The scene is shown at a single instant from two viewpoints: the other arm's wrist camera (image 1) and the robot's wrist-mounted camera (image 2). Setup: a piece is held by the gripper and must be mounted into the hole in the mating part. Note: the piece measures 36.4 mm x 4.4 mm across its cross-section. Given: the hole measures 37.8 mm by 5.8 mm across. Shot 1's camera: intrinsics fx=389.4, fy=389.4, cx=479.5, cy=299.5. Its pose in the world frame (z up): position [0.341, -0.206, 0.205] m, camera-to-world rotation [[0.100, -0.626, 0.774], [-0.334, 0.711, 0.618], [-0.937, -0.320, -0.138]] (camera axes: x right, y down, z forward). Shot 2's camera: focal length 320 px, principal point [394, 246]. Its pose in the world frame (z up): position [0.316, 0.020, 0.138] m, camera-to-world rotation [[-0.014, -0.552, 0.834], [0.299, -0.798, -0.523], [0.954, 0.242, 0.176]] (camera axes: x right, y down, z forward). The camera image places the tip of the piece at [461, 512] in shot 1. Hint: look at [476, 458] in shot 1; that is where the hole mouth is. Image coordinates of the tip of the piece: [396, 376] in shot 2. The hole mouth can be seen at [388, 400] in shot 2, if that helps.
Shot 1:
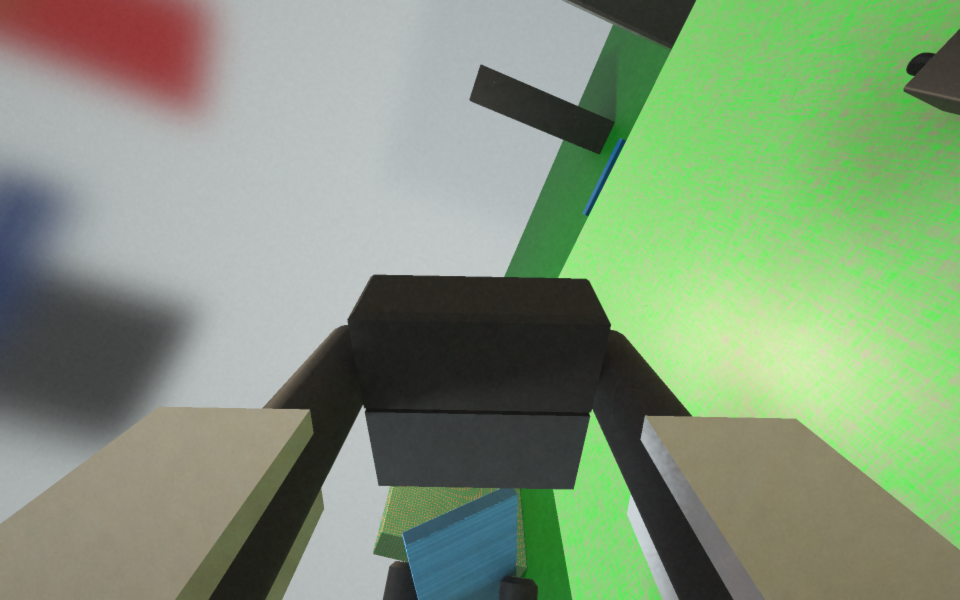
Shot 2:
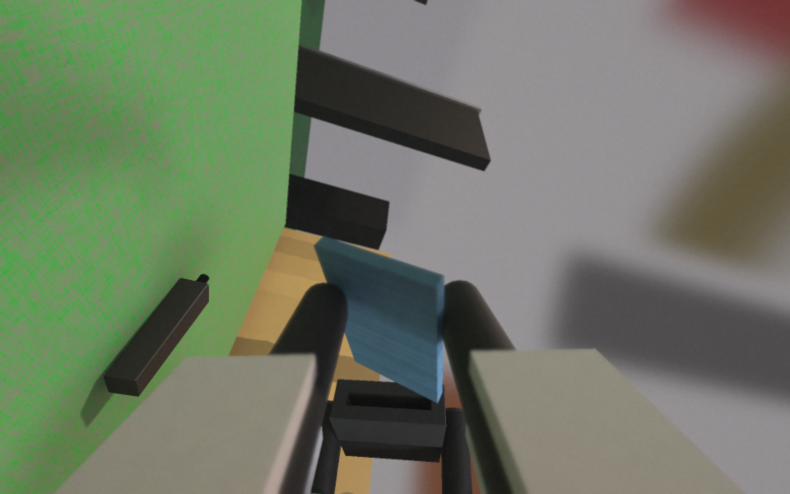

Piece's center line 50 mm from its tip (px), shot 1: [470, 593]
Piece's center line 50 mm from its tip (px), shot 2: [380, 294]
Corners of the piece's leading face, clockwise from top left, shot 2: [360, 352], [442, 392], [437, 403], [354, 361]
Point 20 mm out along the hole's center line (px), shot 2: [386, 379]
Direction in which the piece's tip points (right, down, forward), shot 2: [0.09, 0.73, 0.67]
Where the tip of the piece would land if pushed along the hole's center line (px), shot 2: [398, 402]
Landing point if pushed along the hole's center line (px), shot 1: [461, 460]

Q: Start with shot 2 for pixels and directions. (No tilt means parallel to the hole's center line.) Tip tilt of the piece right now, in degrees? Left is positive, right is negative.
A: -3°

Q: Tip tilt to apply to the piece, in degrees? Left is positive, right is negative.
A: +3°

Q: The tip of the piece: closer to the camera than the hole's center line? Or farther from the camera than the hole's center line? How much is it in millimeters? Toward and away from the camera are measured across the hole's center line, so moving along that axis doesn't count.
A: Closer, 1.3 mm

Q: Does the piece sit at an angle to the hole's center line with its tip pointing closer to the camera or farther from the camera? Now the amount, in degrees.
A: 0°

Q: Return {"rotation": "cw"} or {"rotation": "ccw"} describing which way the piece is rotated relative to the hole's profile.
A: {"rotation": "cw"}

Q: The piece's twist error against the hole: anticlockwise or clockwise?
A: The twist error is clockwise.

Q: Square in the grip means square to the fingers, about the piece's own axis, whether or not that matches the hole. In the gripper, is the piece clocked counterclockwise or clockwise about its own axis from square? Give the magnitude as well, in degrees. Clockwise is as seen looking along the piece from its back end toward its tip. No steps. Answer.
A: Clockwise, 30°

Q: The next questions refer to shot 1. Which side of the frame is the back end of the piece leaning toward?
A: Right

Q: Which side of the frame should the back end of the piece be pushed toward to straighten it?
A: Left
